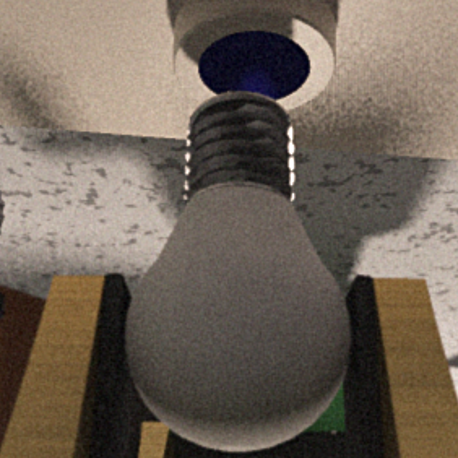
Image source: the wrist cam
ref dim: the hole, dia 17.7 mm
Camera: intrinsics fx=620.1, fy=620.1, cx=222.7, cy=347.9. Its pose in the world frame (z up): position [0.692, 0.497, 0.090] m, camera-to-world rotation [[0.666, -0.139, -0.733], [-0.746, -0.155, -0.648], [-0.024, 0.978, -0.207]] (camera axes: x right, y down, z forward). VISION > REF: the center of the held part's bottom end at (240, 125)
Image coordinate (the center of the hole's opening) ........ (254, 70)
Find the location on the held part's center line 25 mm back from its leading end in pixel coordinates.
(238, 265)
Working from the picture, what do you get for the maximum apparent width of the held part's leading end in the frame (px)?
96
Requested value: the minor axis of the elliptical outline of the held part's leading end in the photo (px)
64
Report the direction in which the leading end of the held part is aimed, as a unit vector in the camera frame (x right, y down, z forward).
[0.02, -0.94, 0.33]
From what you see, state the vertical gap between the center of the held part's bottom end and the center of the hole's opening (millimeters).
7.4
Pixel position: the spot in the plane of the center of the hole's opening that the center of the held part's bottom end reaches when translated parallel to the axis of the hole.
(240, 84)
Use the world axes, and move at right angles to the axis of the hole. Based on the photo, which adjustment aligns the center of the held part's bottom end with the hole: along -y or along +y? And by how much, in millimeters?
0.9 mm +y
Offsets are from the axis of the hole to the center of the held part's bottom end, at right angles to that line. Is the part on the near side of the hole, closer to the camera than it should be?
No
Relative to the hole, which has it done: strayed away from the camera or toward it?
away
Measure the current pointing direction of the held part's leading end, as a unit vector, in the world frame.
[-0.10, -0.08, -0.99]
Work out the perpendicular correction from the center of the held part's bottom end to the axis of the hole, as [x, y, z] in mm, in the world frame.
[4.0, 0.9, 0.0]
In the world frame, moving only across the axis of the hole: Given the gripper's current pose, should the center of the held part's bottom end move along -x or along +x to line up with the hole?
+x
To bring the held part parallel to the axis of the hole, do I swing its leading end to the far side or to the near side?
Near side
